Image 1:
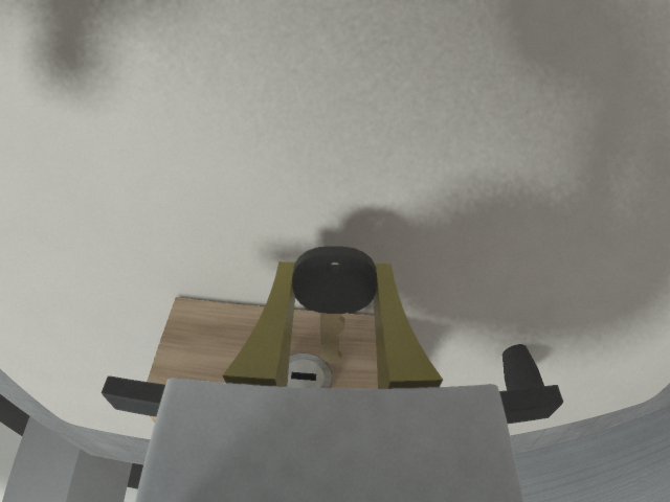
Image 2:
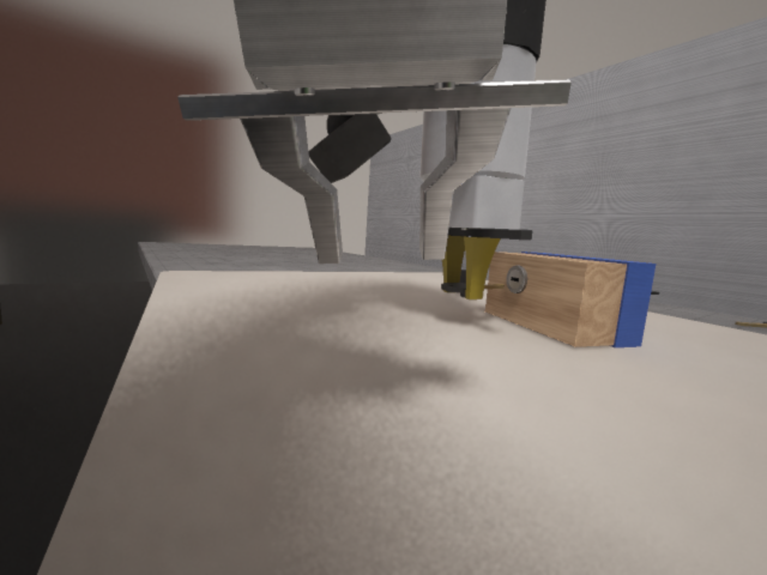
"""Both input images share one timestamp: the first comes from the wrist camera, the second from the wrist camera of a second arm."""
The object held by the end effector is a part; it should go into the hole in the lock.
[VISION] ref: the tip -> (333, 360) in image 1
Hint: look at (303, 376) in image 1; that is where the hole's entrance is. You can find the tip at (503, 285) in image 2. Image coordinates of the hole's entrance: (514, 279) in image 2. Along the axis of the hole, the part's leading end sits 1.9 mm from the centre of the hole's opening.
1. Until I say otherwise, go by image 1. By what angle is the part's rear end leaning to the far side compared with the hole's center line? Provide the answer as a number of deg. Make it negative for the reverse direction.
1
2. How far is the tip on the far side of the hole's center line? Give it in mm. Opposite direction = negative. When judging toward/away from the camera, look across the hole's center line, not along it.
8
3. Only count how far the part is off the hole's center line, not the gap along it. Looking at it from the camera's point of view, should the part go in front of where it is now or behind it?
front
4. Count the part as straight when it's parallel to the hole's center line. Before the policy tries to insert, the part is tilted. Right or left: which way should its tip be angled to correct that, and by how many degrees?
Left, 5 degrees
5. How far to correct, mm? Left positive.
10 mm
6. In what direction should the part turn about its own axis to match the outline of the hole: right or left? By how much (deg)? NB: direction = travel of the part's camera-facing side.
0°
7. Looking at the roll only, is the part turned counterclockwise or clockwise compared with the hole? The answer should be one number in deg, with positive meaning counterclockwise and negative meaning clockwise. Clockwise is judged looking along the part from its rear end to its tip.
0
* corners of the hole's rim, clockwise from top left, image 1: (291, 371), (316, 373), (316, 380), (290, 378)
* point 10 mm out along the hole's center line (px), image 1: (304, 362)
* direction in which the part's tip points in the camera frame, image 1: [-0.01, 0.76, 0.65]
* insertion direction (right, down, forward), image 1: [-0.11, 0.74, 0.67]
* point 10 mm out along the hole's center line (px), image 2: (503, 279)
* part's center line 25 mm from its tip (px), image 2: (477, 286)
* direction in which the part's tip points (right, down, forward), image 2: [0.92, -0.03, 0.40]
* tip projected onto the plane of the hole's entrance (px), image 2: (505, 285)
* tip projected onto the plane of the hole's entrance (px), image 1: (332, 363)
